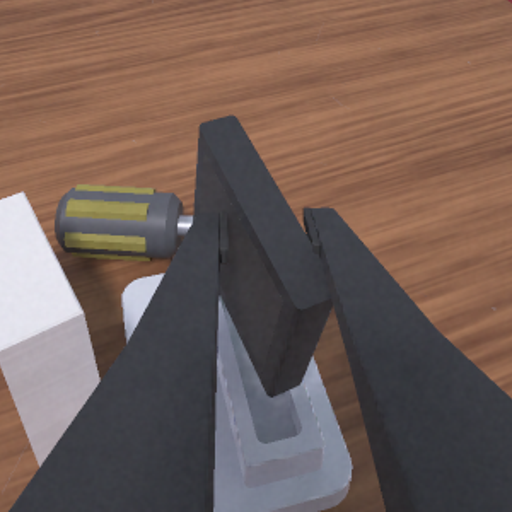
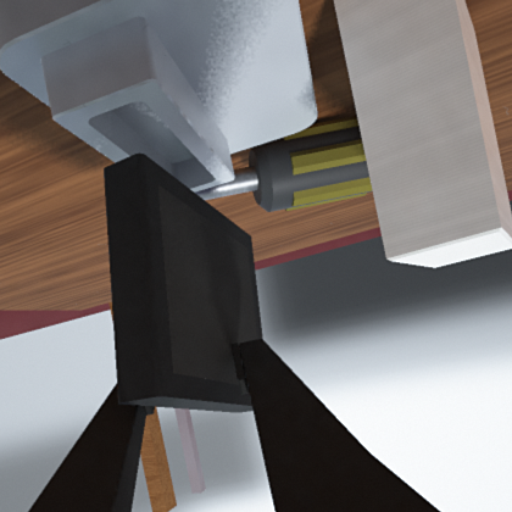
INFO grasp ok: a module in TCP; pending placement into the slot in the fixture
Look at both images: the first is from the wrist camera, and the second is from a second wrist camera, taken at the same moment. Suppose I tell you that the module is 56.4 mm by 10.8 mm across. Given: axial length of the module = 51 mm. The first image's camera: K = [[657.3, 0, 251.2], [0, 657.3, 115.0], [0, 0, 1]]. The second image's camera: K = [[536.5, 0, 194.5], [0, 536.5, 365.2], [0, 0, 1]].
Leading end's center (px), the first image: [242, 301]
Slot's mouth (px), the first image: [254, 346]
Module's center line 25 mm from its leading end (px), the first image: [251, 257]
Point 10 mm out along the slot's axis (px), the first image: [254, 325]
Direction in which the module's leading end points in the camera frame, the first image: [-0.10, 0.68, 0.73]
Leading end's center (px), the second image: [188, 208]
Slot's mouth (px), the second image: [163, 156]
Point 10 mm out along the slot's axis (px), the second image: [172, 197]
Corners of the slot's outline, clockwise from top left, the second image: [83, 120], [141, 98], [217, 180], [177, 192]
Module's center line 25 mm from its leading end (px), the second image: [197, 303]
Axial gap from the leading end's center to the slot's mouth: 11.7 mm
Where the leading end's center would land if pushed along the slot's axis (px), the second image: [179, 163]
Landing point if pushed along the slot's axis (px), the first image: [243, 326]
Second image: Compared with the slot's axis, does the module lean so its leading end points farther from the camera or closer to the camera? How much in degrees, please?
11° farther
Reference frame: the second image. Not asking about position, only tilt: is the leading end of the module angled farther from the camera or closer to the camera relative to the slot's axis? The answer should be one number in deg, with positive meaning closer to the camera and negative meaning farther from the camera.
-11
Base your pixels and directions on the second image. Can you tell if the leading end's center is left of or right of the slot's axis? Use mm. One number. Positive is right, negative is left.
3.4
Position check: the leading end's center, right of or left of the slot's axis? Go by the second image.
Right
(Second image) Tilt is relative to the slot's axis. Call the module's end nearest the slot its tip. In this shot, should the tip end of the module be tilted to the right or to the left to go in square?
It should be tilted to the left.
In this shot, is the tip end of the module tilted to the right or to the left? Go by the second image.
It's tilted to the right.
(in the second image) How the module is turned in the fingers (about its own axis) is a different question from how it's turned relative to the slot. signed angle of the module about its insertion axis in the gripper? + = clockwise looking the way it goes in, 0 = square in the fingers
-23°
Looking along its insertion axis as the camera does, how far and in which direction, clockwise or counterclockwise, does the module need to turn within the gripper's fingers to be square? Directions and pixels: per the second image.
It needs to turn 23° clockwise in the fingers.
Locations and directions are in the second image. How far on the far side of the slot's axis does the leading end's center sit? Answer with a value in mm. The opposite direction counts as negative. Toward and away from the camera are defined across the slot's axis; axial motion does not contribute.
6.9
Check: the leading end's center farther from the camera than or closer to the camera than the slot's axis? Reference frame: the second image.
Farther
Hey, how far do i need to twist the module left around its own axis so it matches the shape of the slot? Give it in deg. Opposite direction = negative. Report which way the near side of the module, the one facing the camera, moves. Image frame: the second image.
-12
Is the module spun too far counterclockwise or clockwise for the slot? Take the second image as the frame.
Counterclockwise
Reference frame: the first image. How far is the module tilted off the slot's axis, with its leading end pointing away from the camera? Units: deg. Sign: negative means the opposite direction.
11
